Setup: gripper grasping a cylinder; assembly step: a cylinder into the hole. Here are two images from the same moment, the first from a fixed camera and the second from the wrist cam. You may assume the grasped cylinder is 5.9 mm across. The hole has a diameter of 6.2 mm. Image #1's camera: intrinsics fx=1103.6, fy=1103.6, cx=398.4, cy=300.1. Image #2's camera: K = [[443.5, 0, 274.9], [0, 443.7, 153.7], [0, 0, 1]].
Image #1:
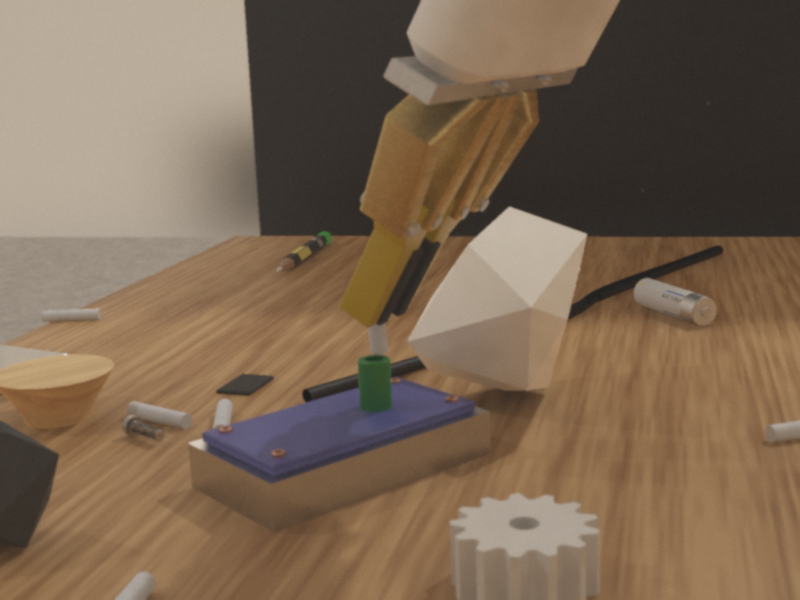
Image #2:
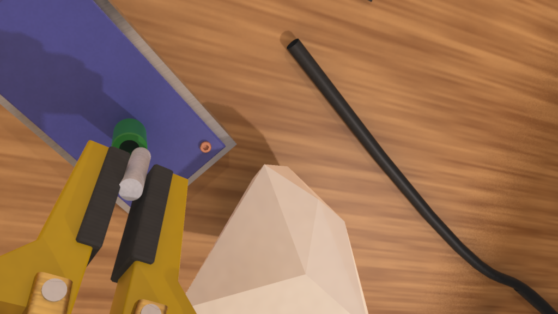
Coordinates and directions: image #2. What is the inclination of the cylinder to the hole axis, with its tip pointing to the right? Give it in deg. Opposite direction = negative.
5.6
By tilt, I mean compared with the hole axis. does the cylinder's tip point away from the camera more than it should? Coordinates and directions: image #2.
yes
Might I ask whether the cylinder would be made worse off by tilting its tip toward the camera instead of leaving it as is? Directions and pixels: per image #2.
No
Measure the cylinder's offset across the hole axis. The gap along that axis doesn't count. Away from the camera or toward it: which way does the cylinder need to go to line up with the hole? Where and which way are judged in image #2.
toward
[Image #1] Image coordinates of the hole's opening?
(373, 358)
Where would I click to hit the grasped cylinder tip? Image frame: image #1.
(379, 351)
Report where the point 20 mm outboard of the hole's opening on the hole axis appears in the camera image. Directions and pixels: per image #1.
(371, 299)
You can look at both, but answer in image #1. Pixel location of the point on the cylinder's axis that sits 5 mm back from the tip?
(378, 337)
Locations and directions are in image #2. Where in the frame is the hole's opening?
(129, 149)
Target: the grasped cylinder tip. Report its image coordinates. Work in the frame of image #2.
(141, 156)
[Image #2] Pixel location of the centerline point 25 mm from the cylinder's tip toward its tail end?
(132, 183)
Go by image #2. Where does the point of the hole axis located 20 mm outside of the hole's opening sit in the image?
(128, 173)
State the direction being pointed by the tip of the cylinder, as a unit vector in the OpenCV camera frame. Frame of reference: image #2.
[-0.20, -0.27, 0.94]
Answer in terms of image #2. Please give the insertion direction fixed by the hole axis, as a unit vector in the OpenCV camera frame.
[-0.29, -0.34, 0.90]
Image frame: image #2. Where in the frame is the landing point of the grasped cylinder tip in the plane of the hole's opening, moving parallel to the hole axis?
(141, 154)
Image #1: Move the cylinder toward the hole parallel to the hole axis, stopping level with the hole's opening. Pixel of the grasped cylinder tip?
(380, 355)
